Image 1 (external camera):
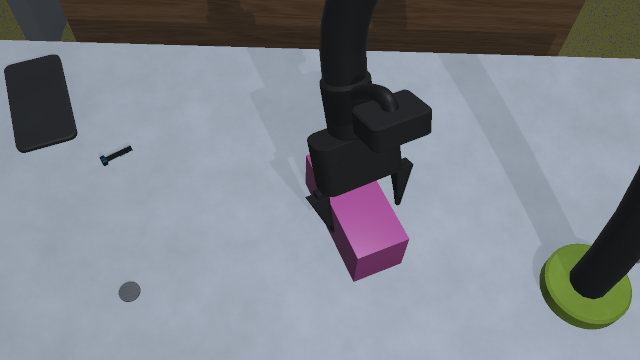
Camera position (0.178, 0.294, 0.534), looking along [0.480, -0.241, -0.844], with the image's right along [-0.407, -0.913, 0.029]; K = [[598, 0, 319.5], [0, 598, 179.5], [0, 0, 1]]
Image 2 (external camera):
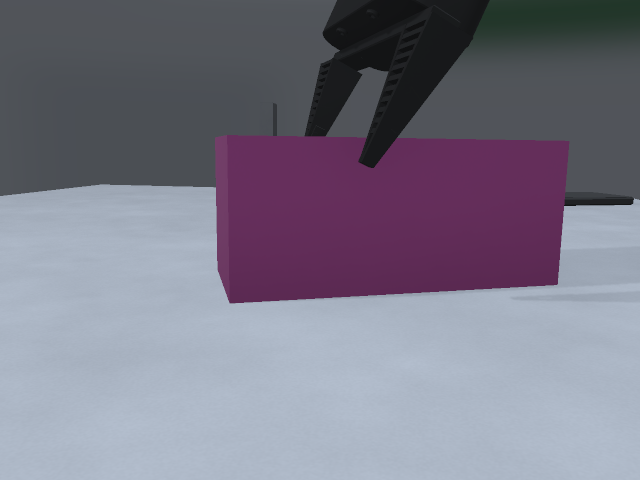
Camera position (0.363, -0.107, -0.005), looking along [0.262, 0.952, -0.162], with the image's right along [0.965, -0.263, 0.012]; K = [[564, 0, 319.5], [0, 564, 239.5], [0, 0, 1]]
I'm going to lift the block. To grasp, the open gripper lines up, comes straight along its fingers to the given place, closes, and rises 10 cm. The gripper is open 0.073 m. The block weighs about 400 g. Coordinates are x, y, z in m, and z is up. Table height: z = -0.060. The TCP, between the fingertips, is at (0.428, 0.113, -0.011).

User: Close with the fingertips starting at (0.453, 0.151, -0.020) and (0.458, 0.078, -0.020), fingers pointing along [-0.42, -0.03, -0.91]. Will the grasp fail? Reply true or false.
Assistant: false
